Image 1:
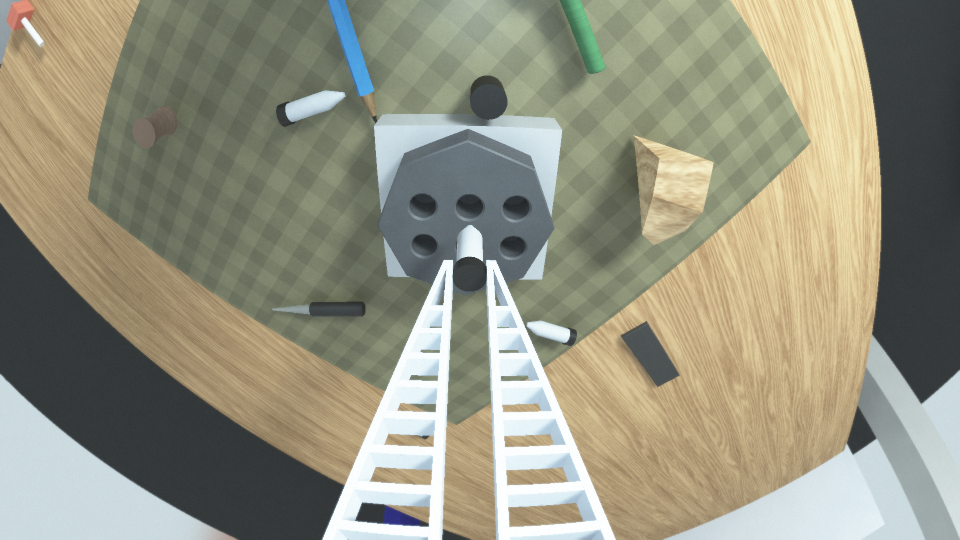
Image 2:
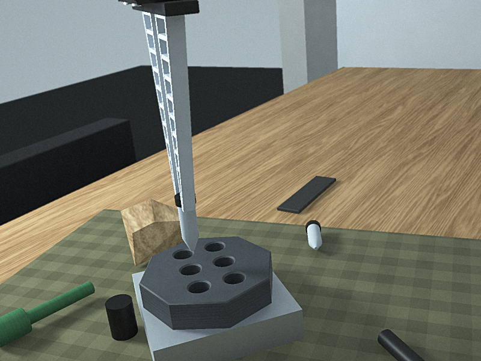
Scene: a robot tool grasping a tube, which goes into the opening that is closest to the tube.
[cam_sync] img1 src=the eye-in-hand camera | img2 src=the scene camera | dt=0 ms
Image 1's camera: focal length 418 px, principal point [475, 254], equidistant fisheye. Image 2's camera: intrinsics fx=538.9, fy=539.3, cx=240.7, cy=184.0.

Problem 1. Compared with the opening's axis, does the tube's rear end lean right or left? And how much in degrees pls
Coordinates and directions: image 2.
0.0 degrees
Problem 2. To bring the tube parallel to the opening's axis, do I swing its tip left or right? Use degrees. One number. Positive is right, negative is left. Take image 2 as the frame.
0.0
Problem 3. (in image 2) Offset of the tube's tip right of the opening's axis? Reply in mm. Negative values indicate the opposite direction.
3.1
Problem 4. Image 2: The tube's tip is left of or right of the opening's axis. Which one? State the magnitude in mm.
right, 3.1 mm
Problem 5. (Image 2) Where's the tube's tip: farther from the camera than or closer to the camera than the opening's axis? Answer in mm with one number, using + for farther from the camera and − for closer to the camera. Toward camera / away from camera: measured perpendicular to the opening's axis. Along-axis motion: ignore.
0.9
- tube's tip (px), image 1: [469, 227]
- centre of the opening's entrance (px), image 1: [469, 207]
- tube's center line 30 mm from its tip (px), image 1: [469, 264]
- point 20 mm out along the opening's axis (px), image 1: [469, 228]
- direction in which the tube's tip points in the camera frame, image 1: [-0.01, -0.56, 0.83]
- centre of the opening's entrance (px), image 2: [190, 269]
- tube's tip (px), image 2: [192, 250]
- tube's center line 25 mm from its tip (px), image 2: [187, 216]
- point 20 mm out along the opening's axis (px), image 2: [186, 242]
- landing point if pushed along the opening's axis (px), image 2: [195, 267]
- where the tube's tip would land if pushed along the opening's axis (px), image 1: [470, 213]
